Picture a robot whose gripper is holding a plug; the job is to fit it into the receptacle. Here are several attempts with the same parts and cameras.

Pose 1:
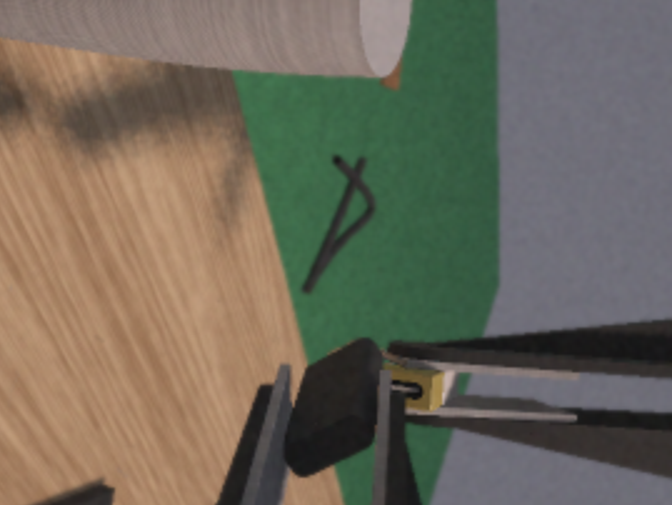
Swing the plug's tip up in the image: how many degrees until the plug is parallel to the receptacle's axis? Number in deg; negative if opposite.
-22

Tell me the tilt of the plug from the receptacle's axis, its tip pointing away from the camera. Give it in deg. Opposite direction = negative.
9

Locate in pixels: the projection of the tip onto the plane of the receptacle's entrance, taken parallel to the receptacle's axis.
(347, 349)

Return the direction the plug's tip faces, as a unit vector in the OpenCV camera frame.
[0.13, -0.22, 0.97]

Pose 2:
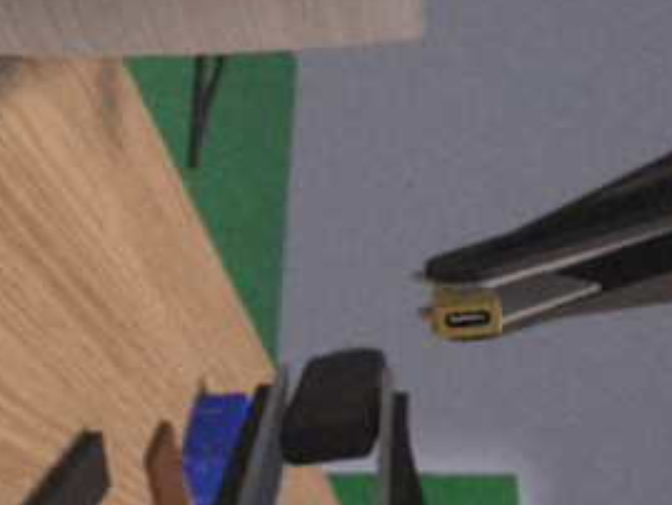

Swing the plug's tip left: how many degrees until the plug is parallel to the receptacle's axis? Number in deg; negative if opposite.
2

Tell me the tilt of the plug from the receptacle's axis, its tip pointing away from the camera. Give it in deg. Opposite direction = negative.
2

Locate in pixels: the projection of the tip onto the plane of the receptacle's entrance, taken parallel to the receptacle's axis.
(353, 340)

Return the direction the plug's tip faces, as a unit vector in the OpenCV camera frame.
[0.16, -0.19, 0.97]

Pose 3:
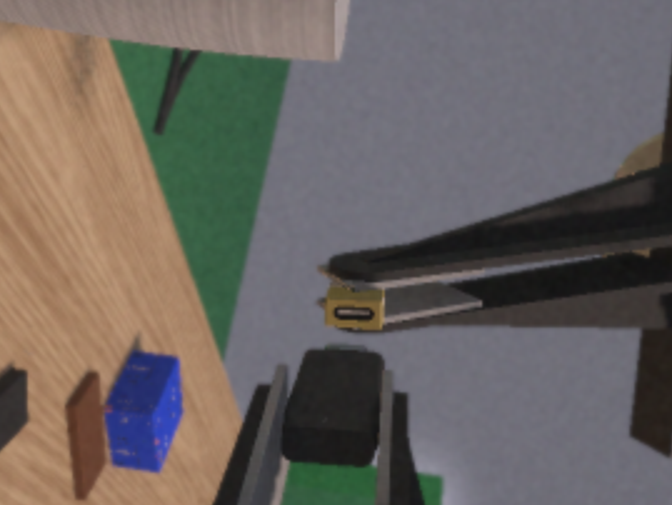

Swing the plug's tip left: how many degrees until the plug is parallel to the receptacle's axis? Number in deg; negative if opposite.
0

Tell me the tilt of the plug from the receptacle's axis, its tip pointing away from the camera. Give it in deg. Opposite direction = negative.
0

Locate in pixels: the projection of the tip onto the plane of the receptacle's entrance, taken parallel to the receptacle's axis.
(353, 313)

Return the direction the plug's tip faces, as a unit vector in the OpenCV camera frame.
[0.13, -0.22, 0.97]

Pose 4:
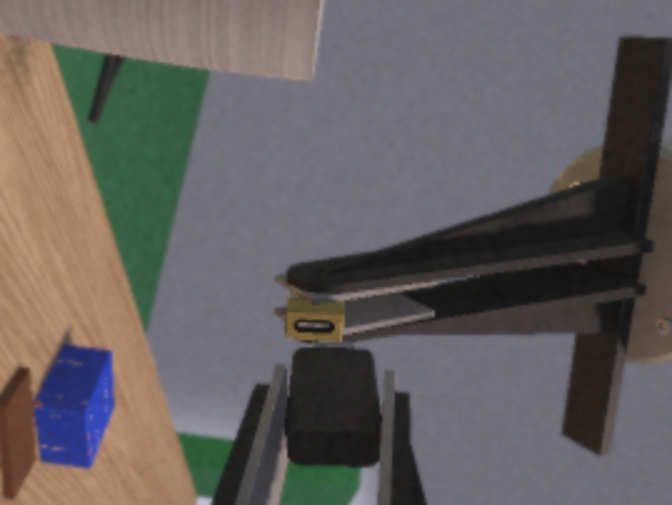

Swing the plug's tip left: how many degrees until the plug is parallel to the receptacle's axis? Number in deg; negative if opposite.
0

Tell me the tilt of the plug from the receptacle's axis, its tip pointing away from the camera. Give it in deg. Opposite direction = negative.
0

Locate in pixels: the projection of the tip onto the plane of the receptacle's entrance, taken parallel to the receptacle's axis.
(332, 310)

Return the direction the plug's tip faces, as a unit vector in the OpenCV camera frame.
[0.04, -0.24, 0.97]

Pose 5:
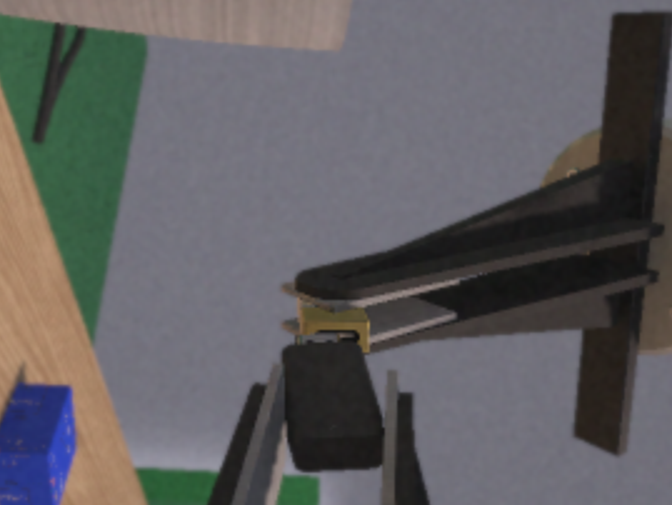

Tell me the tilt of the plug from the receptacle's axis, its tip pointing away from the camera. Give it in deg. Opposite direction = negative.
-5

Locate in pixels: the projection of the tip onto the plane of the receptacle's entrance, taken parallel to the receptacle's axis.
(317, 335)

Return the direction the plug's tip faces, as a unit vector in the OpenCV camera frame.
[-0.06, -0.31, 0.95]

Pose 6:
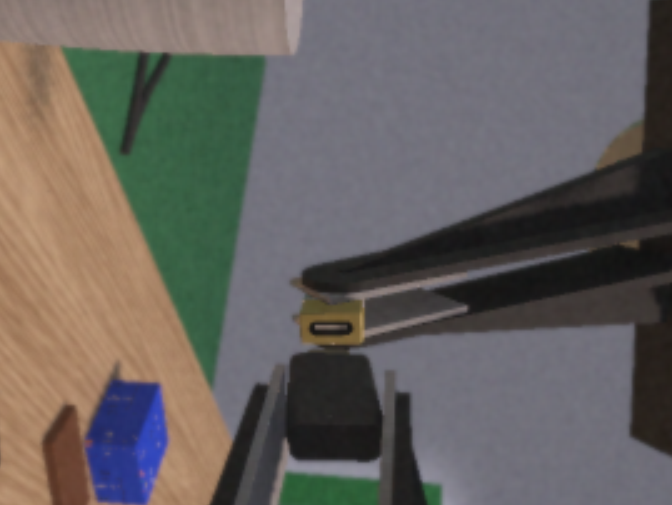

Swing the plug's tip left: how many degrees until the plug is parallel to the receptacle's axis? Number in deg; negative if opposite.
-5

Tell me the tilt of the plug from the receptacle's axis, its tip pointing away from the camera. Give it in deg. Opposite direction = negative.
3

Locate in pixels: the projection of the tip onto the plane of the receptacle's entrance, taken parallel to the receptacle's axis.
(331, 339)

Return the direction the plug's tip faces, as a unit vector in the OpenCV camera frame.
[0.01, -0.18, 0.98]

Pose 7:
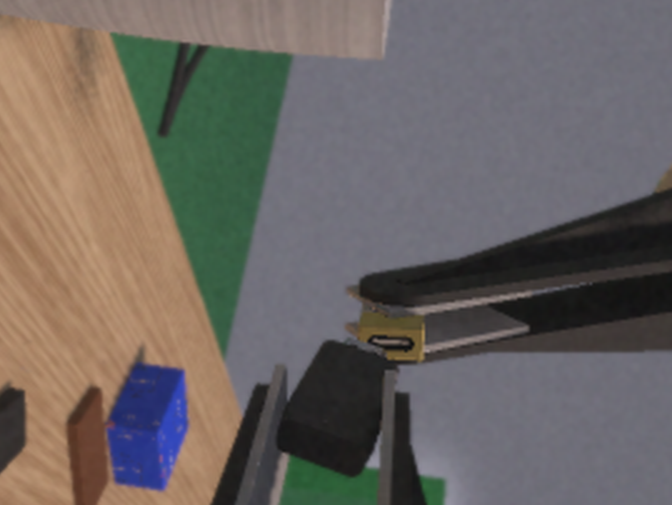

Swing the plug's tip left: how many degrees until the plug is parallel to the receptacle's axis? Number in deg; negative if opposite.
7

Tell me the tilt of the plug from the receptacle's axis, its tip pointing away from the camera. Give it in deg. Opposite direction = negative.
-2

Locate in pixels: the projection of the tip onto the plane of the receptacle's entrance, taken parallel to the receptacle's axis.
(366, 341)

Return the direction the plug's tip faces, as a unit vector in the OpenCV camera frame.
[0.26, -0.24, 0.94]

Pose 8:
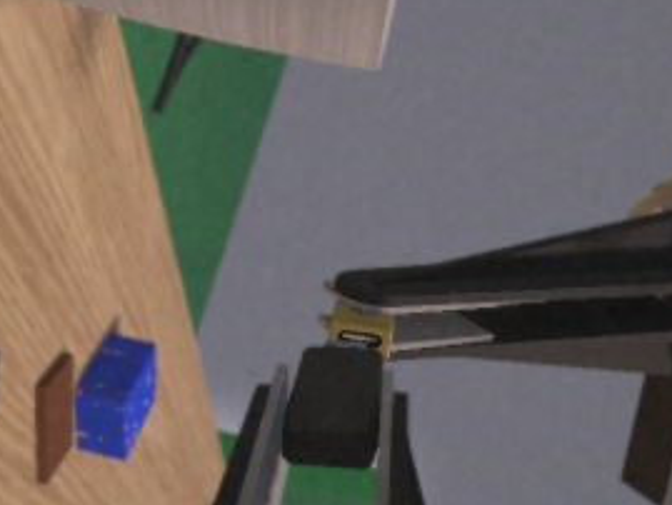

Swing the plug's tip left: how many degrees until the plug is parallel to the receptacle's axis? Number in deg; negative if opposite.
-1

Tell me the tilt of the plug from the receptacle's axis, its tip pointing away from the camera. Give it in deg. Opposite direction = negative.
-1

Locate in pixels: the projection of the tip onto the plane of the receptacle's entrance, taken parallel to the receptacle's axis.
(349, 329)

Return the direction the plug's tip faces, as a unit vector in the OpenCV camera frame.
[0.13, -0.25, 0.96]
